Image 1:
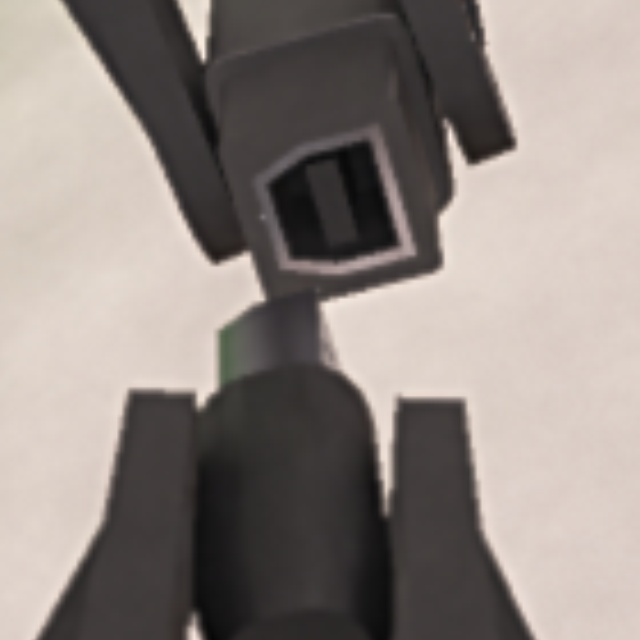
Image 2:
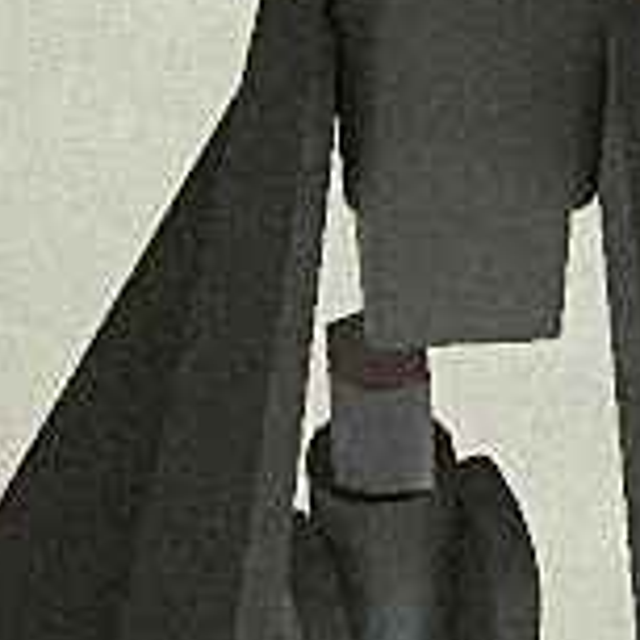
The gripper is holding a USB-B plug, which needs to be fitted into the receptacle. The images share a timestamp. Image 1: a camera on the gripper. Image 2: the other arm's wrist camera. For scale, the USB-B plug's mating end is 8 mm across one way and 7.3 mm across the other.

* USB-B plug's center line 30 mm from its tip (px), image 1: [294, 580]
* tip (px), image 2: [376, 346]
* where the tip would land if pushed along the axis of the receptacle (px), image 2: [378, 229]
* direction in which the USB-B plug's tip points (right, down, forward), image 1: [-0.02, -0.47, 0.88]
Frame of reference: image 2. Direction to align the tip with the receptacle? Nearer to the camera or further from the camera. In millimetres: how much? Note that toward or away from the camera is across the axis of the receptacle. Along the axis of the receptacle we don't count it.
nearer, 3.7 mm
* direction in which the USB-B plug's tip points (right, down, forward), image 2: [-0.01, -0.78, -0.63]
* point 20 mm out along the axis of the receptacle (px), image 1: [335, 331]
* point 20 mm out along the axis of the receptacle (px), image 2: [446, 461]
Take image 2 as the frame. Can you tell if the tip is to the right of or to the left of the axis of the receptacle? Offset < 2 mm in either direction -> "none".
left
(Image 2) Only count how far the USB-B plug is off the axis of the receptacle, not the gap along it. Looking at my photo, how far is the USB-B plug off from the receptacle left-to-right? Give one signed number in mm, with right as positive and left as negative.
-5.4 mm
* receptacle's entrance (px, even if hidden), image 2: [455, 270]
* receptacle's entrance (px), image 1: [332, 207]
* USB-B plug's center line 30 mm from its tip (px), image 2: [385, 599]
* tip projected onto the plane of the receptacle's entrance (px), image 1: [281, 277]
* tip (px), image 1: [280, 351]
